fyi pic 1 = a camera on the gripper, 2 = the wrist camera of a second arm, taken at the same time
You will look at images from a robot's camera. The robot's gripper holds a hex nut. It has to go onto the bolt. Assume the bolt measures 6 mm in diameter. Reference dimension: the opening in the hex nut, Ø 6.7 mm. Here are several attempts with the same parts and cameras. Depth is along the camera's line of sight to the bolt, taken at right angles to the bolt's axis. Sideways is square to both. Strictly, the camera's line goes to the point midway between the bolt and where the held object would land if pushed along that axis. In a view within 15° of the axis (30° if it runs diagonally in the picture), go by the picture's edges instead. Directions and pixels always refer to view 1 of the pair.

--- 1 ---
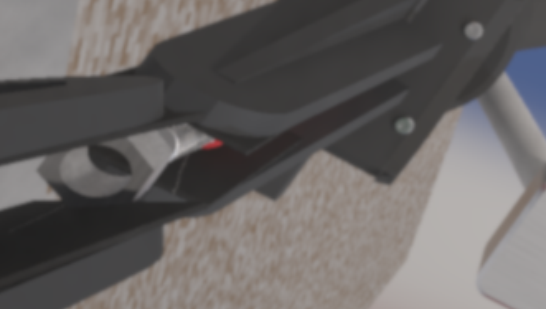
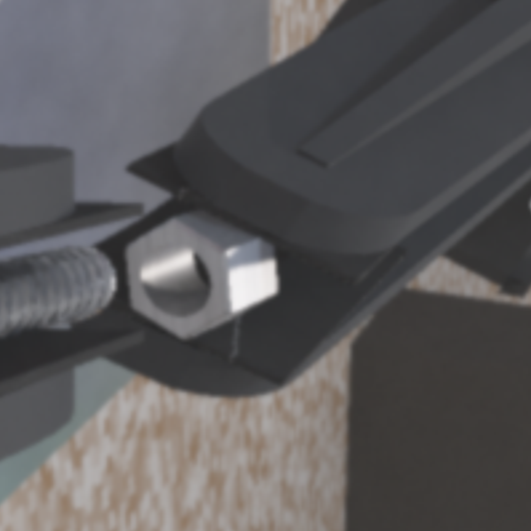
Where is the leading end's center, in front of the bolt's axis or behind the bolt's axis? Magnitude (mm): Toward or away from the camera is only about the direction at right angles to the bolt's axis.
1.5 mm in front

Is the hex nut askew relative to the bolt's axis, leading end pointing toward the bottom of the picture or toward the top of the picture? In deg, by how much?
11° up

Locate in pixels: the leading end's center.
(121, 151)

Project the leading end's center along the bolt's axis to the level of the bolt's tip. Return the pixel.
(161, 136)

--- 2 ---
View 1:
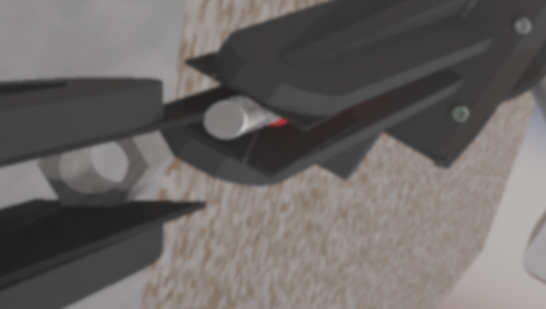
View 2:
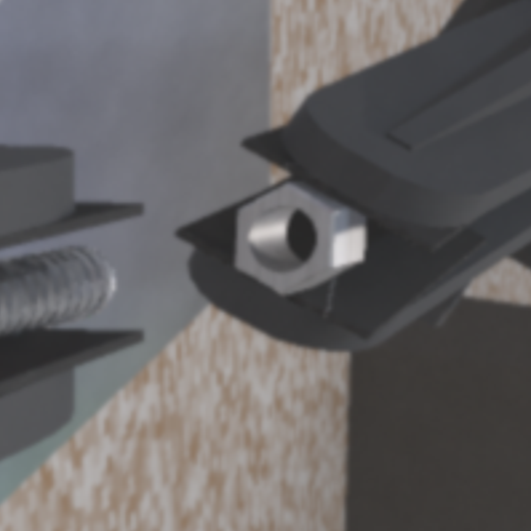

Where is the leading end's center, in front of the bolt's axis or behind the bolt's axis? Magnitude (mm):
0.0 mm

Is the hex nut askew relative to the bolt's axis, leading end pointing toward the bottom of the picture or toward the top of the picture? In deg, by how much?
0°

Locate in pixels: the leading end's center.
(123, 155)

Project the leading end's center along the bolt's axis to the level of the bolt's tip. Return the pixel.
(225, 120)

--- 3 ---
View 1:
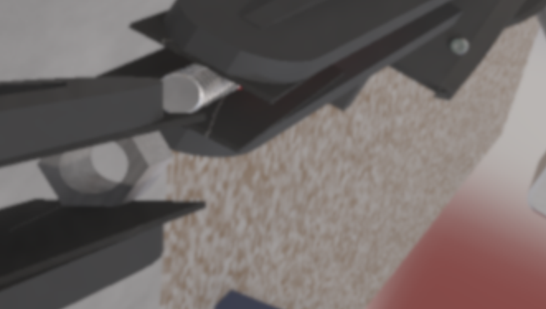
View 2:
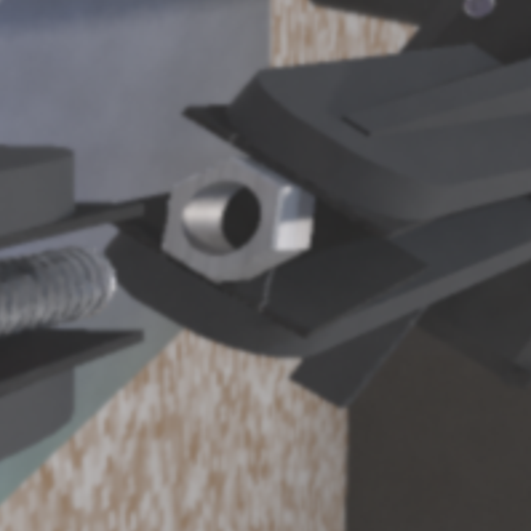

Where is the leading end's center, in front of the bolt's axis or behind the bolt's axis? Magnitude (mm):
2.1 mm behind

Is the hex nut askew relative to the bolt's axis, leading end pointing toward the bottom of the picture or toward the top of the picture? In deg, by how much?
7° down

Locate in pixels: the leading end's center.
(123, 155)

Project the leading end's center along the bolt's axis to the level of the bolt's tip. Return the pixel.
(180, 124)

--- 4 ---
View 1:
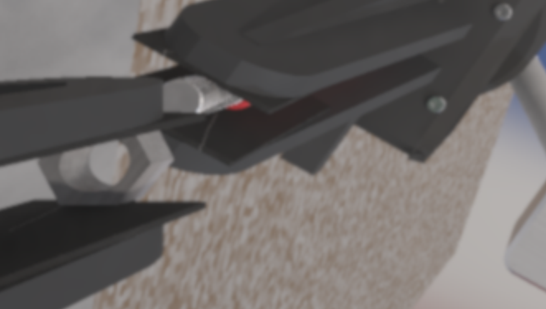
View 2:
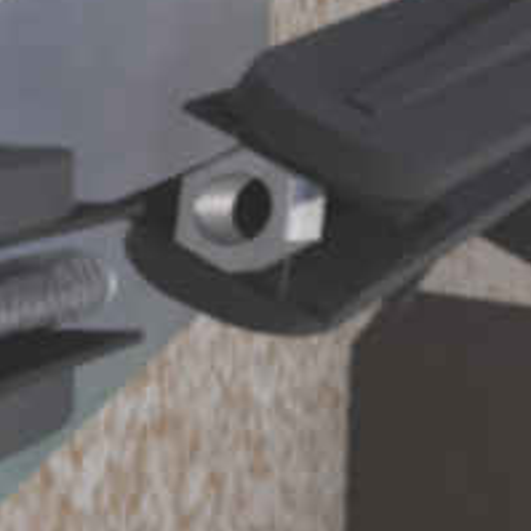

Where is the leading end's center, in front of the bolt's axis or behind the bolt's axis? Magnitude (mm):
1.7 mm behind

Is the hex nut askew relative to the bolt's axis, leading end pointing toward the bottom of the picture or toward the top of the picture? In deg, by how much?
7° down

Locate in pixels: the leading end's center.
(122, 158)

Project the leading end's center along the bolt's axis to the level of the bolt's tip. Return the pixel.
(178, 137)
